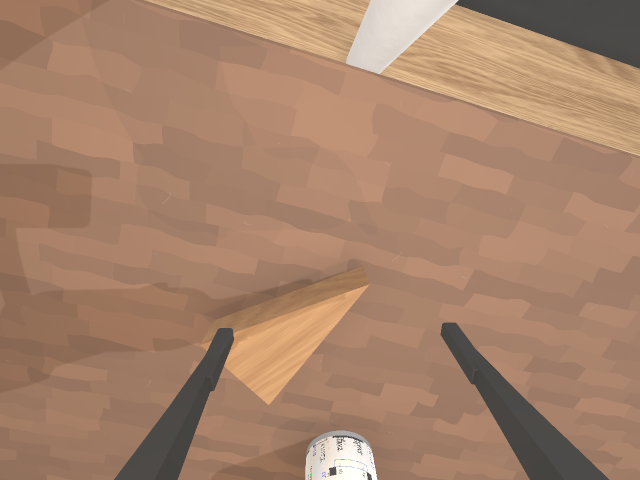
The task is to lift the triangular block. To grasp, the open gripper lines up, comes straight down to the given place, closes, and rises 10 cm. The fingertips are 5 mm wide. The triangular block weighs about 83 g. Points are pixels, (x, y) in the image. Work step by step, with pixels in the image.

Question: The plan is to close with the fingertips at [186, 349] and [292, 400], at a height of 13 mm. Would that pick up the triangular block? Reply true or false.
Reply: Way in: clear.
The fingers overlap it by 17 mm from their tips.
They only catch its edge, so the first finger pushes it aside.
Answer: false
